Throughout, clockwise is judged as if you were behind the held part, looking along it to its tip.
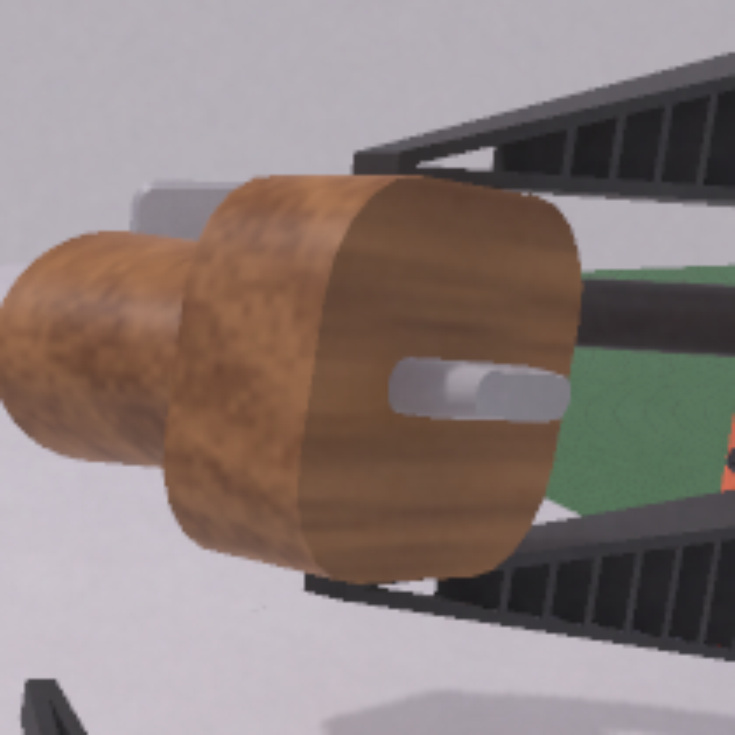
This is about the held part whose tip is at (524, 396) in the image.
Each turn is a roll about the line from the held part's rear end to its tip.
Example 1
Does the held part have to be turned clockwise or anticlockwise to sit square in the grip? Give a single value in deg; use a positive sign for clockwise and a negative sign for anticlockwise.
3
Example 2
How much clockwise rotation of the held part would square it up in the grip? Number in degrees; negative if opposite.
3
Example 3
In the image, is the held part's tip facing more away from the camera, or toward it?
toward
